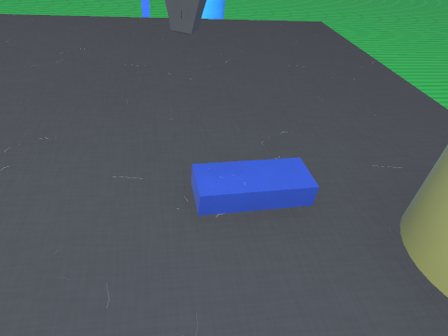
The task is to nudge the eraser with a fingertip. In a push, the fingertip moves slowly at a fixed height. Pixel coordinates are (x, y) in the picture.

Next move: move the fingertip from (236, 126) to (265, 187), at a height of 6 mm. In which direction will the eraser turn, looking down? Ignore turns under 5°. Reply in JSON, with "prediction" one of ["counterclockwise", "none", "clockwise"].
{"prediction": "clockwise"}
